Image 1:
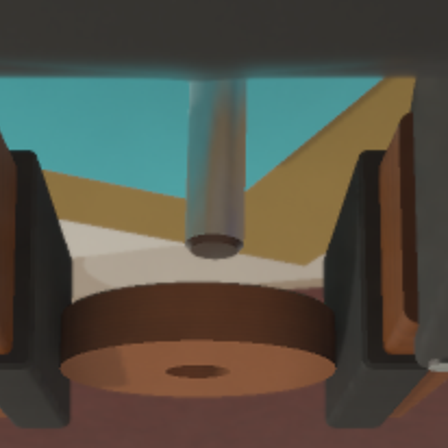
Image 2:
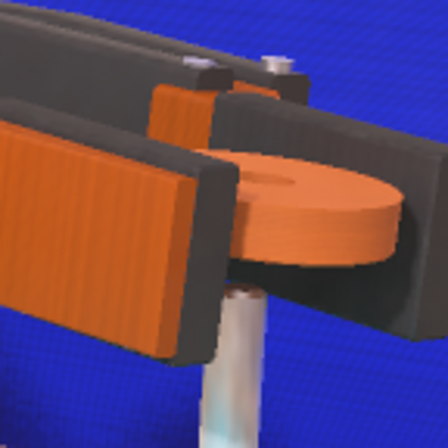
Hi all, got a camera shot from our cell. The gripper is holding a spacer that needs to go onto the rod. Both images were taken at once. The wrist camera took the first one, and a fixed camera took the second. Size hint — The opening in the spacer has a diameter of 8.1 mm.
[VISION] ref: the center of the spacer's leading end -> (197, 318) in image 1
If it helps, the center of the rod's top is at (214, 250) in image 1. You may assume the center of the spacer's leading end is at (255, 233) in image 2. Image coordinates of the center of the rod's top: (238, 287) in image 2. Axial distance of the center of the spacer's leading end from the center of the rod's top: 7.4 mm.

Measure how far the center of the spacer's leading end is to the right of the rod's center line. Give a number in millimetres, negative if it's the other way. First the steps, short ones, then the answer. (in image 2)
Leading end at (255, 233), rod at (238, 287)
Gap along the axis ≈ 7.4 mm
Pushed straight on, it lands at (251, 293)
Its miss has a component of 13.6 px right
Scale that way ≈ 8.16 px/mm
Offset = 13.6 / 8.16 = 1.7 mm
Final answer: 1.7
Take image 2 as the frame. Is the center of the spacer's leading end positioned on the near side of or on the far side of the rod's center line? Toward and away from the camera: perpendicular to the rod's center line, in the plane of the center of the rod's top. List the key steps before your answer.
Image 2: leading end at (255, 233), rod at (238, 287)
Image 1: leading end at (197, 318), rod at (214, 250)
Let g be the gap along the axis, d the offset away from image 2's camera, and s the offset to the right in image 2
s ≈ 1.7 mm
In image 2 it looks 6.6 mm out along the axis: 0.98 g + 0.18 d = 6.6
In image 1 it looks -1.8 mm across the axis (right is positive): 0.73 d + 0.69 s = -1.8
Solving: g = 7.5 mm, d = -4.1 mm
Final answer: near side
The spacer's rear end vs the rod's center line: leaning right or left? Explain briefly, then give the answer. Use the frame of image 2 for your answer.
Leading end at (255, 233)
10 mm back along its center line: (265, 152)
If it were straight, that would be at (260, 152)
The difference has a component of 5.8 px right
At about 8.29 px/mm, that's 5.8 / 8.29 = 0.7 mm
Its rear end leans asin(0.7 / 10) = 4° that way, so its leading end points left
Final answer: right
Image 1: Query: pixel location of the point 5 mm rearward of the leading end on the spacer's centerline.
(197, 357)
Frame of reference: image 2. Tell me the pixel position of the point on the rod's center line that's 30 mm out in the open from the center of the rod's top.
(253, 43)
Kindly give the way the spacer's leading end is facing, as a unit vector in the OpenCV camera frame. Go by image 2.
[-0.11, 0.95, 0.28]
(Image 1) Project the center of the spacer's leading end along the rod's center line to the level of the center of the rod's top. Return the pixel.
(199, 262)
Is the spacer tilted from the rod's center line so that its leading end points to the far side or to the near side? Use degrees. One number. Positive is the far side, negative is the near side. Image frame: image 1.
-4
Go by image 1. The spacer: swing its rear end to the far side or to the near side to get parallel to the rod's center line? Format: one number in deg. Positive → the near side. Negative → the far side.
4
